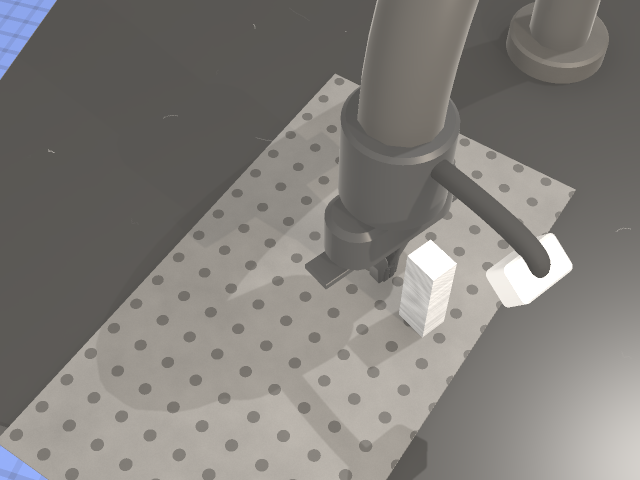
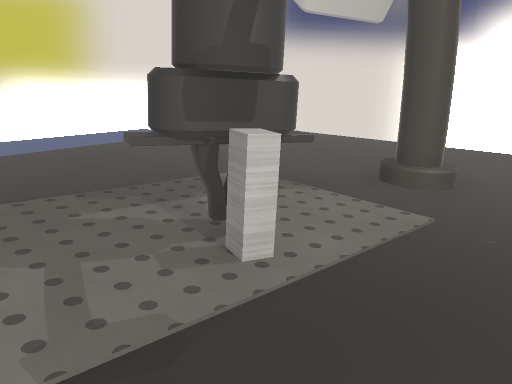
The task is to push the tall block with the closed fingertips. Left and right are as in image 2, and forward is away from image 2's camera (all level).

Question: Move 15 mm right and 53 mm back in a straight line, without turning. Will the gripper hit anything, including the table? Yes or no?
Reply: Yes
